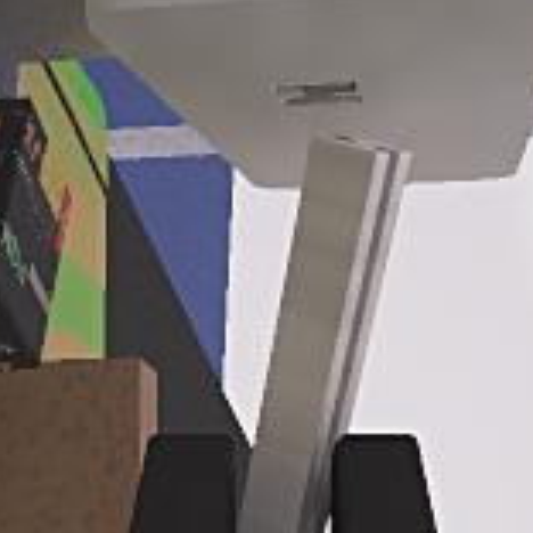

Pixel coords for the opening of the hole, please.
(317, 95)
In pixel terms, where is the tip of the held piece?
(362, 143)
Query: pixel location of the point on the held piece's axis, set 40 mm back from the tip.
(285, 512)
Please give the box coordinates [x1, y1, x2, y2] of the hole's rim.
[273, 84, 358, 105]
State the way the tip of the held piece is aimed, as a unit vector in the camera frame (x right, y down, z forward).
[0.18, -0.87, -0.45]
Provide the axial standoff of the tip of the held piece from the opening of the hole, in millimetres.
5 mm
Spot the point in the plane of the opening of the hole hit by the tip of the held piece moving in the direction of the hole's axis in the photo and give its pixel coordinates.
(361, 89)
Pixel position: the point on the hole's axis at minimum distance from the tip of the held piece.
(318, 148)
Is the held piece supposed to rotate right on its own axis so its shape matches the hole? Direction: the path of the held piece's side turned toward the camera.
yes
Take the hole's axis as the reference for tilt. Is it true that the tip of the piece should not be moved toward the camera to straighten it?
Yes
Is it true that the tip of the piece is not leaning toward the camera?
No
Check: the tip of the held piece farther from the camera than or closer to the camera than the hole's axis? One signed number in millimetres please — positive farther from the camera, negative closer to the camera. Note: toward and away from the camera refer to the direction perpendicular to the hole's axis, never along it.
-2
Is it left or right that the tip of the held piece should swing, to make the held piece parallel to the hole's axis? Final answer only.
left
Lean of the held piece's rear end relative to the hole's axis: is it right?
no
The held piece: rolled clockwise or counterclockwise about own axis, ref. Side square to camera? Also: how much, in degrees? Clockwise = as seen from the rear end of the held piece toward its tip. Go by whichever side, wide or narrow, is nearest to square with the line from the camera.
counterclockwise, 28°
